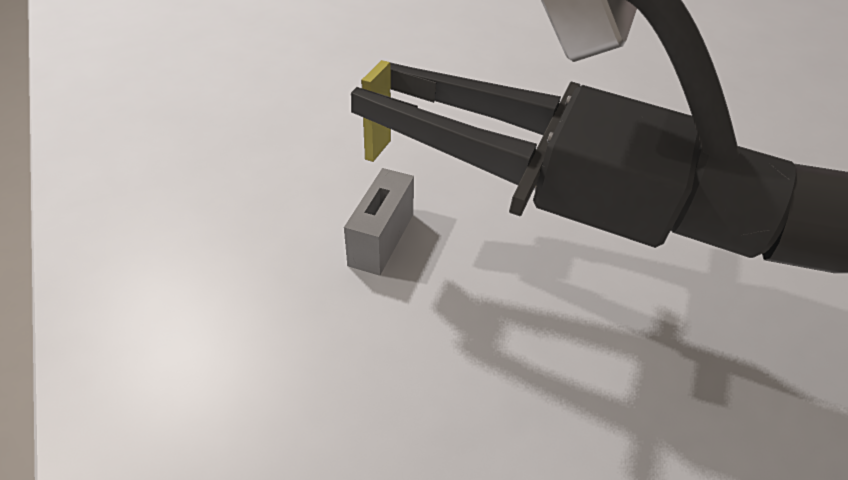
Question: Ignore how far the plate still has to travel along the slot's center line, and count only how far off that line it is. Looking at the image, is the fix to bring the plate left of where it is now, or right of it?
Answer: The fix is to bring it left.

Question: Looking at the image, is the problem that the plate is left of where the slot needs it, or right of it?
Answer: It's right of it.

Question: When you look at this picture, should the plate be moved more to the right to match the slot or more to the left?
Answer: left

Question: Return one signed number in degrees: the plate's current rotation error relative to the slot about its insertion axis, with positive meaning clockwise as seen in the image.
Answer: 4
